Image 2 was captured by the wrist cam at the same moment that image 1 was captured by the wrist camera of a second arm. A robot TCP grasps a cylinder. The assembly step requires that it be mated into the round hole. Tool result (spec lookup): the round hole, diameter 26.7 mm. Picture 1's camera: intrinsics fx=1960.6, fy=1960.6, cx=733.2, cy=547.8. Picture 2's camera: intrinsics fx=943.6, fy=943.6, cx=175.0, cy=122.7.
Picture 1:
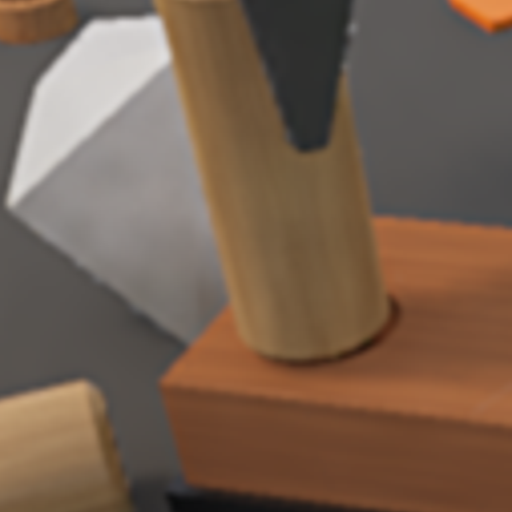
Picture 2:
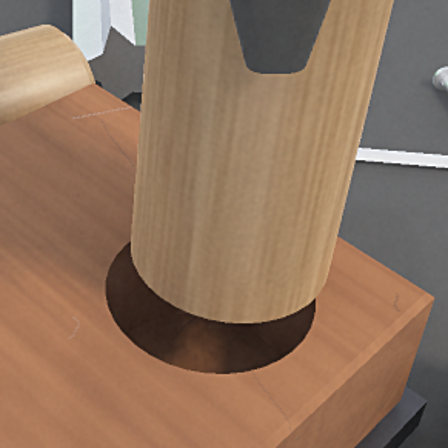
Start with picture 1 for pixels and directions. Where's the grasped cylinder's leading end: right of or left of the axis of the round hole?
Left
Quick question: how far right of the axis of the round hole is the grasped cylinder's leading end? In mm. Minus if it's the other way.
-1.3
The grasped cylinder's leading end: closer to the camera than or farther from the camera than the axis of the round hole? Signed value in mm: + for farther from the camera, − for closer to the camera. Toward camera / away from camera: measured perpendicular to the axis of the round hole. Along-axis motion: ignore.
-4.0
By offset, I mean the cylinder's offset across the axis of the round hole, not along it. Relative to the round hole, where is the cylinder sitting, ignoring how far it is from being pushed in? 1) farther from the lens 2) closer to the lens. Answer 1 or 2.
2
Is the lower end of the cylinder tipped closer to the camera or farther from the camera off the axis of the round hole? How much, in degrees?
Farther, 1 degree
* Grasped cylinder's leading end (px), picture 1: (316, 326)
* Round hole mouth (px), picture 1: (323, 322)
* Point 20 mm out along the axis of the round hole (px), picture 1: (301, 218)
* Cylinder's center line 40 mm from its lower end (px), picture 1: (268, 109)
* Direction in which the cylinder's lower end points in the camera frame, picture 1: [0.05, 0.77, 0.63]
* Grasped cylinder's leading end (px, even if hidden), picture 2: (228, 261)
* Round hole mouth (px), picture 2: (210, 290)
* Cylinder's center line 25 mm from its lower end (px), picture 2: (253, 98)
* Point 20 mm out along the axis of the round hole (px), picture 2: (227, 165)
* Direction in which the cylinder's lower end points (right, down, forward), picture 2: [-0.08, 0.82, 0.56]
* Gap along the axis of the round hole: 1.8 mm
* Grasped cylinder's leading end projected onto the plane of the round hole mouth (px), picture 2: (226, 271)
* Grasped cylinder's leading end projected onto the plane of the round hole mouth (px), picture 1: (317, 335)
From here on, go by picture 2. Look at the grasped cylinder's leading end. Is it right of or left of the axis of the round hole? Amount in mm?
Right, 1.7 mm
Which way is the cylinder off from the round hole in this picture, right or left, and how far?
Right, 1.7 mm
